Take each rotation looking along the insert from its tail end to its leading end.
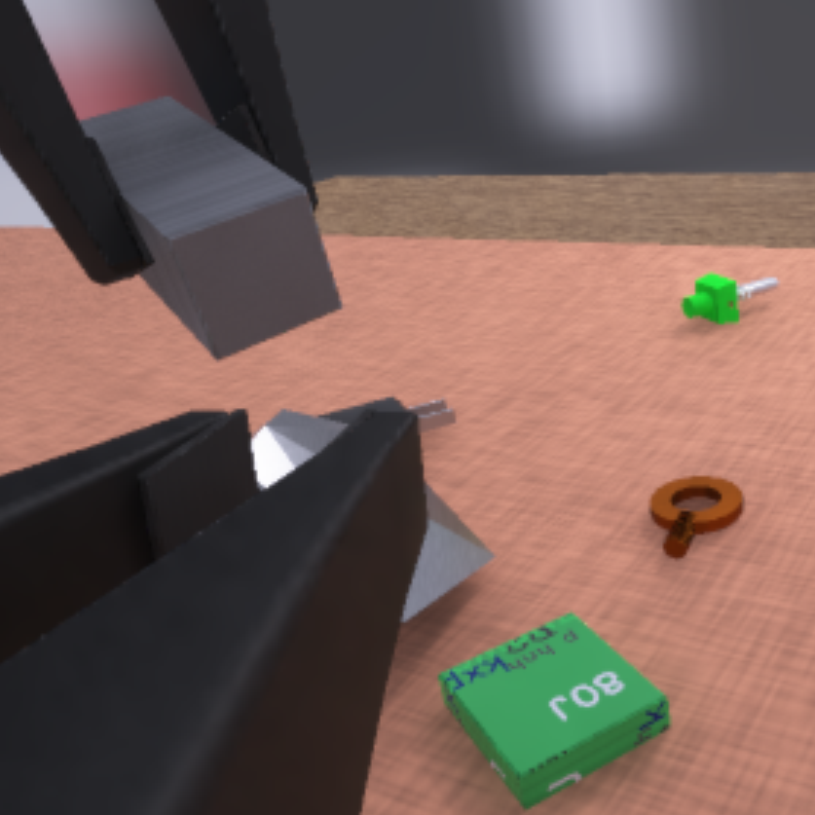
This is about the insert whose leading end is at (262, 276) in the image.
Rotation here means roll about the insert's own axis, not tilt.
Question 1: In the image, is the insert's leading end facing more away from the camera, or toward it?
toward

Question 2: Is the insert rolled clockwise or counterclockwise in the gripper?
clockwise
